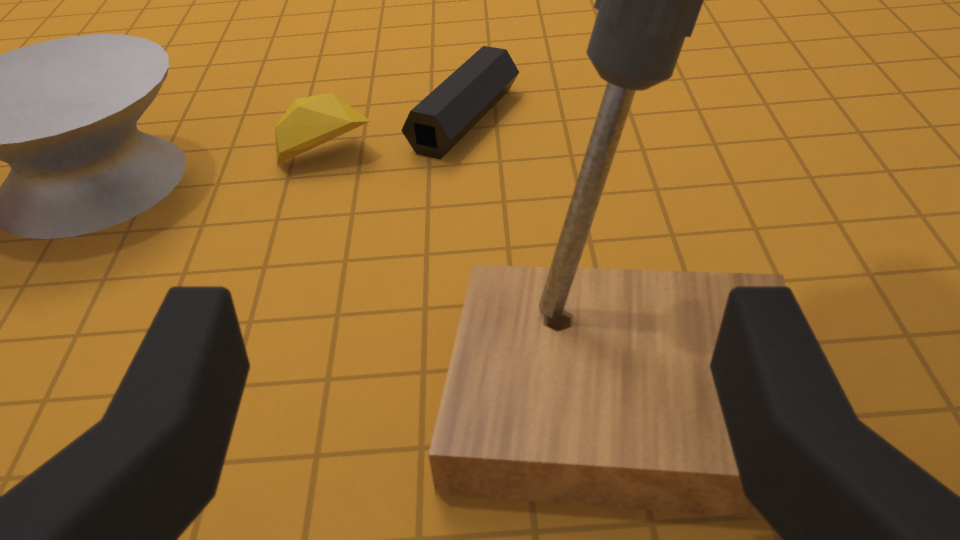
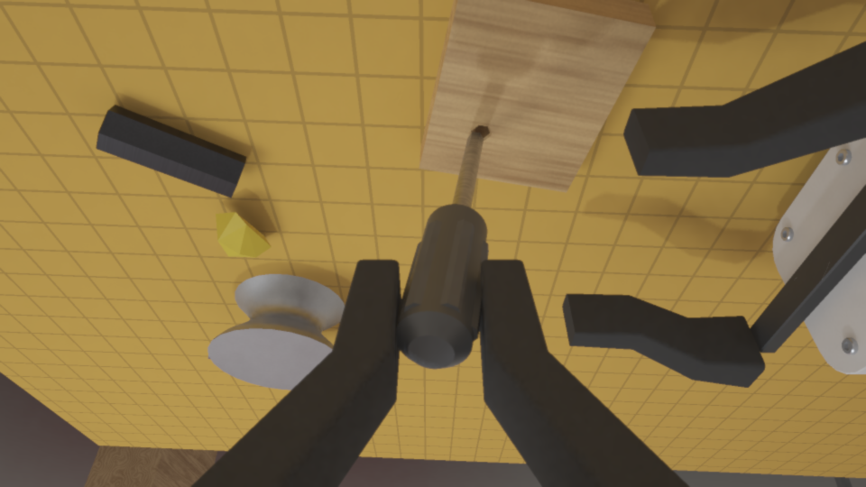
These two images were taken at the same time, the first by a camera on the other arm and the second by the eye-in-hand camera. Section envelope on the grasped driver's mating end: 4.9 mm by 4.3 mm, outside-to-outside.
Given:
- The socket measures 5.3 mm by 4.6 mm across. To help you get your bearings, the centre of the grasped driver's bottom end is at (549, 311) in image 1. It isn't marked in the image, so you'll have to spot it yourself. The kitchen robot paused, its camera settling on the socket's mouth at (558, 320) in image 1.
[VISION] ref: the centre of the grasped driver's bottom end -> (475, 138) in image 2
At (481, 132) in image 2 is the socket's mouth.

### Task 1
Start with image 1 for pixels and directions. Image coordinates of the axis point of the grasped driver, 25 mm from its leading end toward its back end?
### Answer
(585, 199)

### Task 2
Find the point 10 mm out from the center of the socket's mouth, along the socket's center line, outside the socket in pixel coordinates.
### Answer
(557, 280)

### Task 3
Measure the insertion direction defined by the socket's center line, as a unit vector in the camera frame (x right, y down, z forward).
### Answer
[0.07, 0.78, 0.63]

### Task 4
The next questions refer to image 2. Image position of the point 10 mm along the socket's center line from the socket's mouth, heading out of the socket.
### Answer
(481, 156)

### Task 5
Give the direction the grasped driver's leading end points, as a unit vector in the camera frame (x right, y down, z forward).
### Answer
[0.14, -0.58, 0.80]

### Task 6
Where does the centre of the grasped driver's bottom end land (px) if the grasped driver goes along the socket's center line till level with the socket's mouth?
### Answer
(475, 136)

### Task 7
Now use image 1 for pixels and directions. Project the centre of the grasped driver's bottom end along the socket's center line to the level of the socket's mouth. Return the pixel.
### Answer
(549, 314)

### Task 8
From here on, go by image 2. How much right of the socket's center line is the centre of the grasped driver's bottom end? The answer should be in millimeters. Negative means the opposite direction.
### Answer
-1.8

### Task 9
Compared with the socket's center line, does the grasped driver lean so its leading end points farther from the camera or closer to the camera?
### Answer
farther

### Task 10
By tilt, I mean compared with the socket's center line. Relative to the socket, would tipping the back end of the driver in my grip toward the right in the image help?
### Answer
Yes

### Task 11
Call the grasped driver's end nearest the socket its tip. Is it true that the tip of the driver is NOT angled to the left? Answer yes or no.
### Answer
yes

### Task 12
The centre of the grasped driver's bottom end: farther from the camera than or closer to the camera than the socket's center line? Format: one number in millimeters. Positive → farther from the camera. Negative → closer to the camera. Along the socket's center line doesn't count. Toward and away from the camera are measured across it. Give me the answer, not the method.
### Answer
+1.5

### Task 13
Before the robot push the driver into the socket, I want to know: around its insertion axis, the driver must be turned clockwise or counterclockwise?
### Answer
Clockwise

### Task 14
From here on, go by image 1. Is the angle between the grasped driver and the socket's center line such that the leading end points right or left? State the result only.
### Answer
left

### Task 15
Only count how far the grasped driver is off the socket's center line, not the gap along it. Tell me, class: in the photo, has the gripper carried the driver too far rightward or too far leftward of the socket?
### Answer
It has carried it too far leftward.

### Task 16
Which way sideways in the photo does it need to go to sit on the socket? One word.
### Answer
right
